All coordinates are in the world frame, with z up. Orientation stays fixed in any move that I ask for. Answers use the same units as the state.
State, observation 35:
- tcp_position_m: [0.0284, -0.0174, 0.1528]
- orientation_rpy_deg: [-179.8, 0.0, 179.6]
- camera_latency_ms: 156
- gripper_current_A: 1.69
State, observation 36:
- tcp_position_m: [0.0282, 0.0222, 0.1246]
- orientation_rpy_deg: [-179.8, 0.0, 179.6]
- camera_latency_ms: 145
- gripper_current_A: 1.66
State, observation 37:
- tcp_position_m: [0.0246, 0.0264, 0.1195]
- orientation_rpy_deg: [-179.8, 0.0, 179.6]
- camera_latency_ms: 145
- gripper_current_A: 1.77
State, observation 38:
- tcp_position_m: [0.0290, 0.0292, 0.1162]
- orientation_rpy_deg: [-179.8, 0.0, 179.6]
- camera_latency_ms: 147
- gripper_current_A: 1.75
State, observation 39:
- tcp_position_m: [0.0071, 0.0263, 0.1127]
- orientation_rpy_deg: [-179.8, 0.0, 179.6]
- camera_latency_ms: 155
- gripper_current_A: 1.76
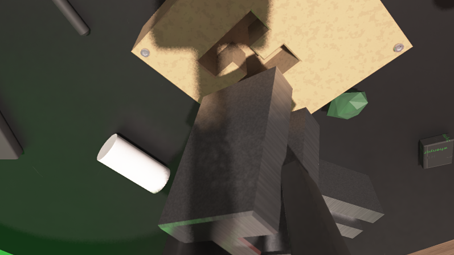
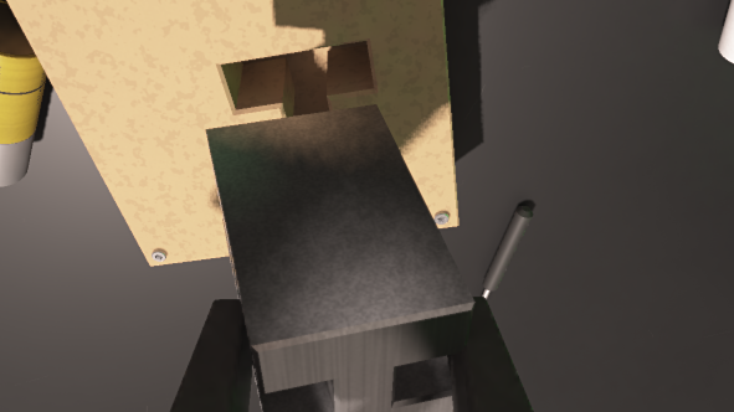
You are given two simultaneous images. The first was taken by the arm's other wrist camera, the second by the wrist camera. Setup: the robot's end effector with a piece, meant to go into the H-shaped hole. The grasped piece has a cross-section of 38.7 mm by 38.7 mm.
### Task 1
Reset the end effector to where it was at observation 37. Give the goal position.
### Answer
[0.0246, 0.0264, 0.1195]

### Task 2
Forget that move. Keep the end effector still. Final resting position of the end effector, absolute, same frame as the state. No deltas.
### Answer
[0.0071, 0.0263, 0.1127]

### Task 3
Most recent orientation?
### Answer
[-179.8, 0.0, 179.6]

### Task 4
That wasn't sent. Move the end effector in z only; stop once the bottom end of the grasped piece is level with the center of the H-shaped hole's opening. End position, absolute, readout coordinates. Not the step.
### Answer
[0.0071, 0.0263, 0.0761]
